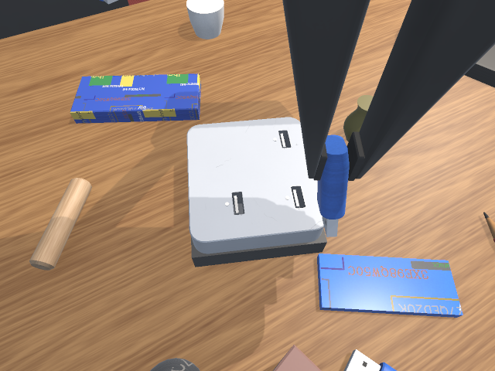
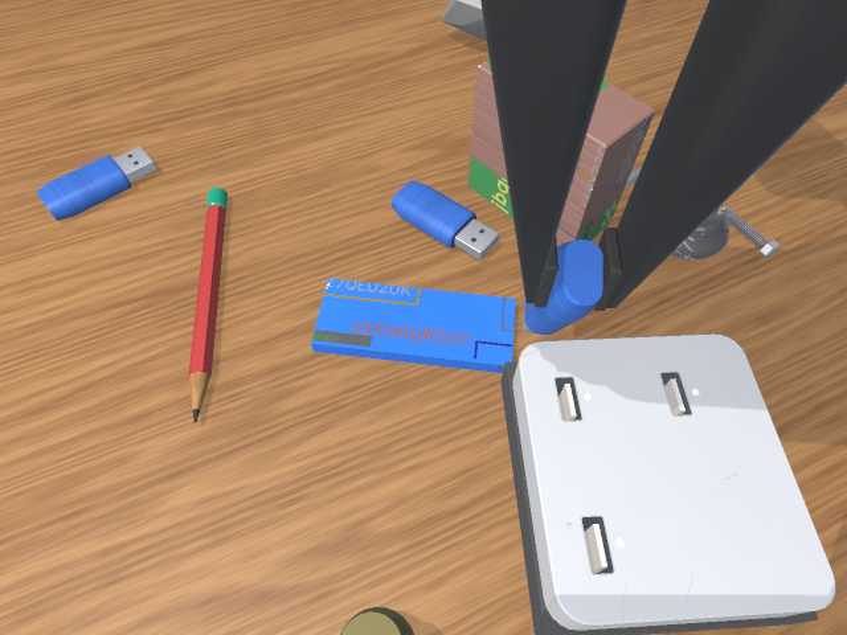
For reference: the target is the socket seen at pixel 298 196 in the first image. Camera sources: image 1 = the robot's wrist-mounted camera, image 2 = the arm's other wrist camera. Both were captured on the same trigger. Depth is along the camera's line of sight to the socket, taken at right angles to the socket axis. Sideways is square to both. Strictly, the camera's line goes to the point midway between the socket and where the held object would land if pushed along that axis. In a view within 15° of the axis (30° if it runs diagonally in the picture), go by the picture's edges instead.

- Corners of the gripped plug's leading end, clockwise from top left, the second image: [524, 290], [540, 291], [538, 333], [522, 332]
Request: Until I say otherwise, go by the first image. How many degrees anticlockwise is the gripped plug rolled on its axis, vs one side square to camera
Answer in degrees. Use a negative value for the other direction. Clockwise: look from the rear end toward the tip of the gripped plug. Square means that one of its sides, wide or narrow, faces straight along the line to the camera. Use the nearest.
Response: 12.1
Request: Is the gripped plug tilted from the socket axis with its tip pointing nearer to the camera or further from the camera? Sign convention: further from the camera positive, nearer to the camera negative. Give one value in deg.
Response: -17.4
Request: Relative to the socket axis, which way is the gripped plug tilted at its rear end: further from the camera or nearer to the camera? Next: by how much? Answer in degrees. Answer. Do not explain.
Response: Further, 17.4°
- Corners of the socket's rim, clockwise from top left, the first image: [290, 186], [300, 185], [305, 207], [295, 208]
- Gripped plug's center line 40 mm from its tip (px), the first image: [333, 148]
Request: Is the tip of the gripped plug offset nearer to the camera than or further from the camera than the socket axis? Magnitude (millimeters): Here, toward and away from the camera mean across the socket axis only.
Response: Nearer, 15 mm
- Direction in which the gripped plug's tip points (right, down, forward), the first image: [0.09, 0.81, 0.58]
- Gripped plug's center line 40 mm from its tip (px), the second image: [580, 274]
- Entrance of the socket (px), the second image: [568, 398]
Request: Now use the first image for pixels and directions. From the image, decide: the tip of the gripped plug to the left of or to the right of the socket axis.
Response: Right
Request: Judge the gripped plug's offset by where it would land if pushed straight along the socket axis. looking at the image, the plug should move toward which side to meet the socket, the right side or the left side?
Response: the left side
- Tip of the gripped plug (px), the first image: [329, 227]
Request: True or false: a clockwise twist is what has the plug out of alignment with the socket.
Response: True
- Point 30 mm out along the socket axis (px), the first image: [307, 161]
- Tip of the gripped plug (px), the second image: [531, 311]
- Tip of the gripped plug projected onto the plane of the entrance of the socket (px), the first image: [325, 236]
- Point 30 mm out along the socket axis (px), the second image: [595, 344]
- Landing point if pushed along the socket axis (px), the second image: [526, 329]
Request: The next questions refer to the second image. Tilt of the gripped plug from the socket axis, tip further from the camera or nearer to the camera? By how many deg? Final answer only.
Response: Further, 17.8°
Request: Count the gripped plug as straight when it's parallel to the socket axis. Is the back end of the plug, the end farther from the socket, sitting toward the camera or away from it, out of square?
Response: Toward the camera
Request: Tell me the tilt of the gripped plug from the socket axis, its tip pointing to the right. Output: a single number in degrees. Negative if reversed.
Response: -12.6
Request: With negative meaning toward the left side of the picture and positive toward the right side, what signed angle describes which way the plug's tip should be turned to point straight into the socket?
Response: +12.6°
